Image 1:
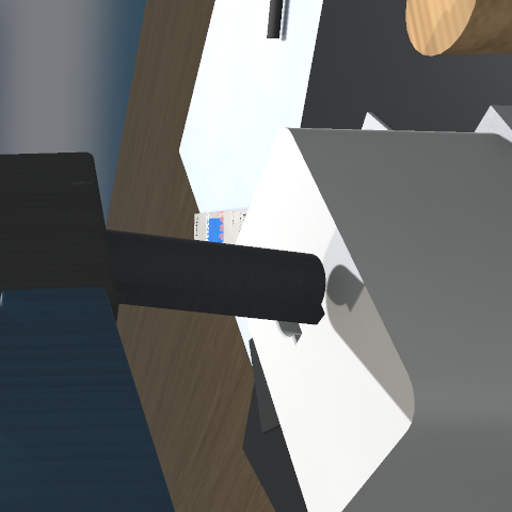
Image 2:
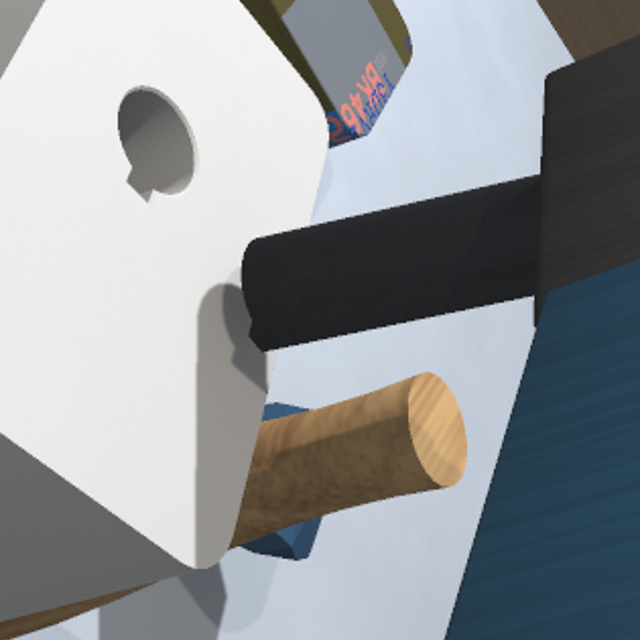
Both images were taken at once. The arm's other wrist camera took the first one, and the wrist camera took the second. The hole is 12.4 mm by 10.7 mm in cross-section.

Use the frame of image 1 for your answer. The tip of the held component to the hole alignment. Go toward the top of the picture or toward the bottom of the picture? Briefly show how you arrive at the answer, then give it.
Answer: Tip at (307, 286), hole at (286, 307)
Gap along the axis ≈ 4.0 mm
Pushed straight in, it lands at (331, 286)
Its miss has a component of 21.4 px toward the top of the picture
Scale that way ≈ 5.89 px/mm
Offset = 21.4 / 5.89 = 3.6 mm
Answer: Down

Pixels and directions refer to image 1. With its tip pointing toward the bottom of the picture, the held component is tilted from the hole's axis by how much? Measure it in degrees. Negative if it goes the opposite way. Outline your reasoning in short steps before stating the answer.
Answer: Tip at (307, 286)
20 mm back along its center line: (187, 272)
If it were straight, that would be at (182, 283)
The difference has a component of 11.4 px toward the top of the picture
At about 6.39 px/mm, that's 11.4 / 6.39 = 1.8 mm
Its rear end leans asin(1.8 / 20) = 5° that way, so its tip points toward the bottom of the picture
Answer: 5

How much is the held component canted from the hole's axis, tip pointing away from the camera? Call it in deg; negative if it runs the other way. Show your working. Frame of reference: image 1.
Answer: Tip at (307, 286)
20 mm back along its center line: (187, 272)
If it were straight, that would be at (182, 283)
The difference has a component of 3.5 px nearer to the camera
At about 1.84 px/mm, that's 3.5 / 1.84 = 1.9 mm
Its rear end leans asin(1.9 / 20) = 5° that way, so its tip points further from the camera
Answer: 5

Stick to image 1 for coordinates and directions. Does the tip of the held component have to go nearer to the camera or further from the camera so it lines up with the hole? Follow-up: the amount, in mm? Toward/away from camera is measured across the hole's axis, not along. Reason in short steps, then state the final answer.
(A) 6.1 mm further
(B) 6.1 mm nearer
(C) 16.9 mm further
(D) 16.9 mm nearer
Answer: Image 1: tip at (307, 286), hole at (286, 307)
Image 2: tip at (268, 288), hole at (160, 141)
Let g be the gap along the axis, d the offset away from image 1's camera, and s the offset downward in image 1
s ≈ -3.6 mm
In image 1 it looks -3.1 mm out along the axis: 0.92 g + 0.4 d + 0.01 s = -3.1
In image 2 it looks 17.3 mm across the axis (down is positive): -0.99 d - 0.15 s = 17.3
Solving: g = 4.0 mm, d = -16.9 mm
Answer: C

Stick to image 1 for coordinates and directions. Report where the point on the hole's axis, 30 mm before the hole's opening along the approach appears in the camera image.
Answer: (122, 304)

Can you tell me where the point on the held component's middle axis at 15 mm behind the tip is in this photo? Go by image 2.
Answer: (409, 258)

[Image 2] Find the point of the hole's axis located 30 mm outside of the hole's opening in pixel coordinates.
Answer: (430, 39)

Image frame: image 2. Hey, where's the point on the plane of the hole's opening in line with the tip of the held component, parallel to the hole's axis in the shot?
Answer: (235, 299)
